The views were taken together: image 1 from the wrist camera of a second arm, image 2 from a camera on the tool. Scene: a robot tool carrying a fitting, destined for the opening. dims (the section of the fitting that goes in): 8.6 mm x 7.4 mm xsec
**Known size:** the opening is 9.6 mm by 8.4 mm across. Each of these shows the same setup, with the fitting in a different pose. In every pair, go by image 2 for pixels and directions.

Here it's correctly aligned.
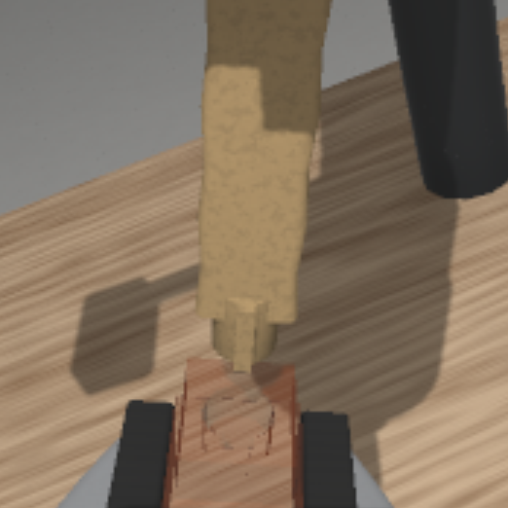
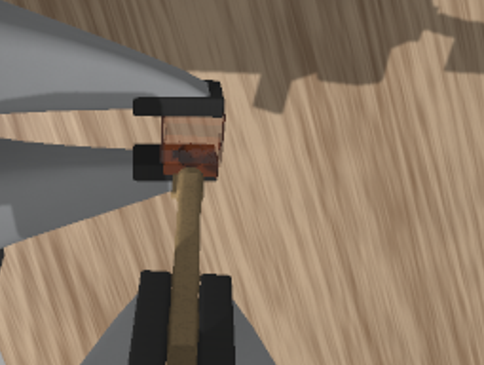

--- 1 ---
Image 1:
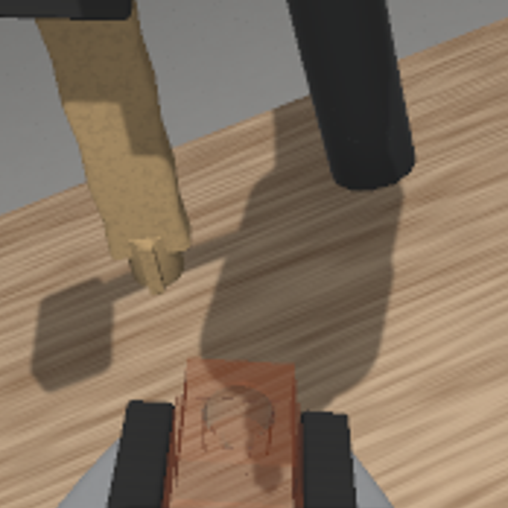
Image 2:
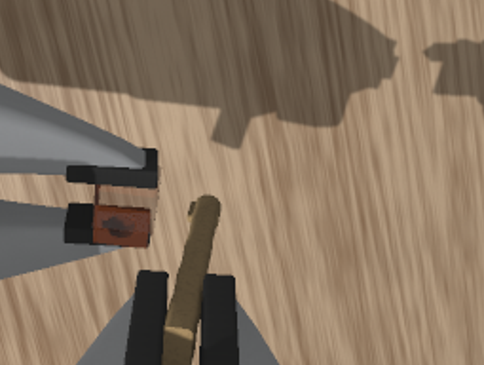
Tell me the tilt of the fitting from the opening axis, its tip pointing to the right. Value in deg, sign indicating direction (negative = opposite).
7
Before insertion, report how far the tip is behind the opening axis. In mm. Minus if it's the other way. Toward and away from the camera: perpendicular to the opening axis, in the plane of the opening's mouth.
-11.4
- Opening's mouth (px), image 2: (121, 227)
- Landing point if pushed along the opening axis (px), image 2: (208, 204)

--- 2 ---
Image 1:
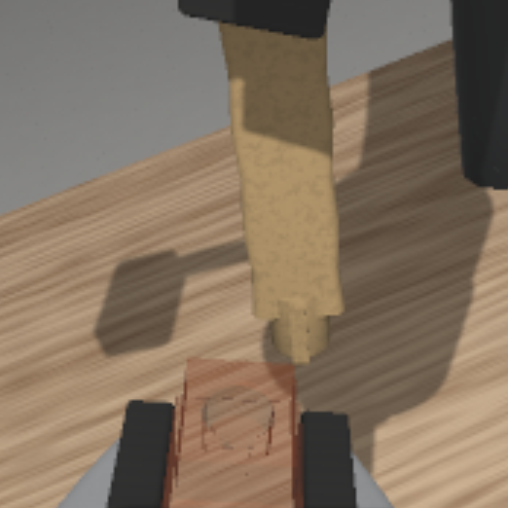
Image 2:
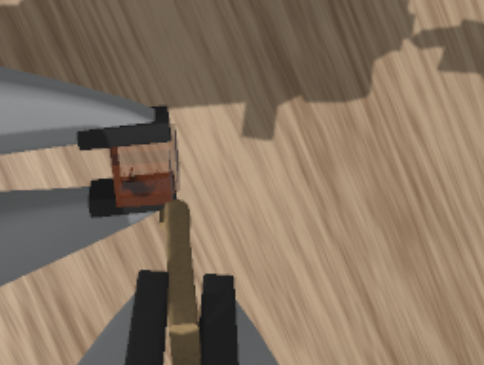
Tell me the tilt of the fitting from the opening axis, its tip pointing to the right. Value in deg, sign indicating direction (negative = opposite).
-2
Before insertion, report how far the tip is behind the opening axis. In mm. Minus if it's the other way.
5.7
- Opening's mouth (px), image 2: (142, 184)
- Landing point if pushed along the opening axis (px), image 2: (176, 205)

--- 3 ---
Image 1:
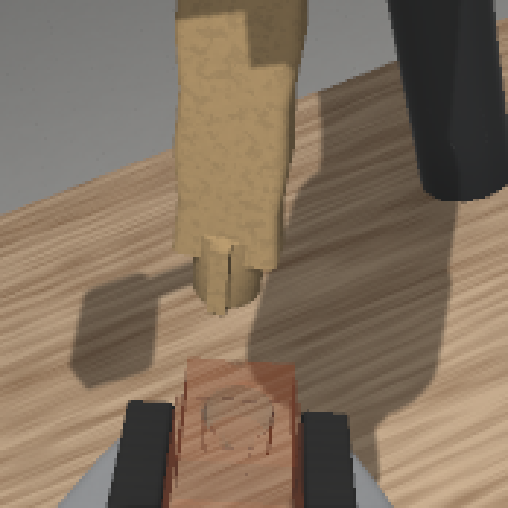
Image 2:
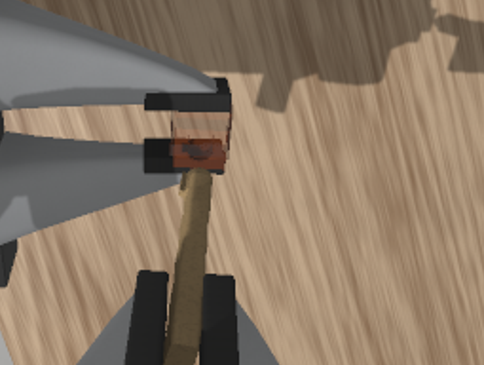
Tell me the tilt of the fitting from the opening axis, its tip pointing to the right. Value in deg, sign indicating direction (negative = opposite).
3
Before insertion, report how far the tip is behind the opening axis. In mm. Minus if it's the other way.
-2.3
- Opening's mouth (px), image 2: (200, 149)
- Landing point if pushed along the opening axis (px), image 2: (200, 143)
